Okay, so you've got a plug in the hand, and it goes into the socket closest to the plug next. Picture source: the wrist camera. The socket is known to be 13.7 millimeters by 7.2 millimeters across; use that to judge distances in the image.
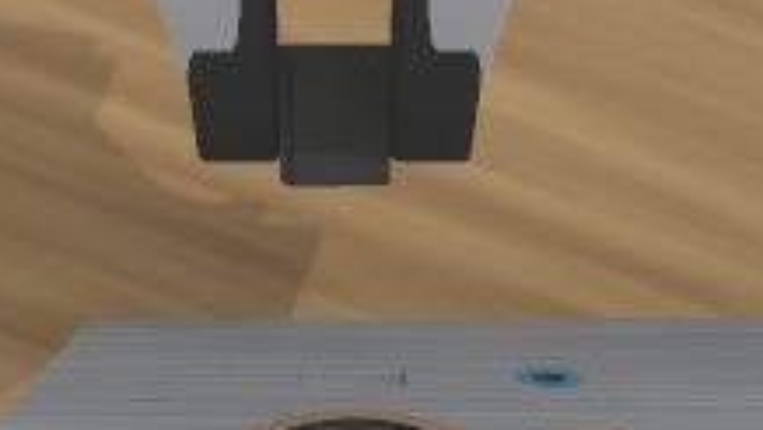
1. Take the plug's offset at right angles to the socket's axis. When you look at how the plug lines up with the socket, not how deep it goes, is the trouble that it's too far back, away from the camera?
Yes
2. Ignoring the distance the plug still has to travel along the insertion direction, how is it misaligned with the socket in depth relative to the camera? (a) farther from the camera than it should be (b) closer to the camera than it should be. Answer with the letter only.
a
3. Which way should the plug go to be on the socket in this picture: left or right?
right
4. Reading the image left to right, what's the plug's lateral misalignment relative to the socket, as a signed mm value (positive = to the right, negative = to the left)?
-2.1 mm
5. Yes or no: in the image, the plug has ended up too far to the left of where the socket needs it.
Yes
